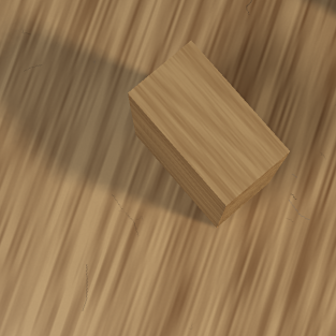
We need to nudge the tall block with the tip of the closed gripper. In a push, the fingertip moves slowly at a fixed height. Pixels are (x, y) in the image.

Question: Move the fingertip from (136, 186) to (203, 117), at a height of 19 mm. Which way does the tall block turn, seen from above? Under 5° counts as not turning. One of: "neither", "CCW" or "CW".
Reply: CW
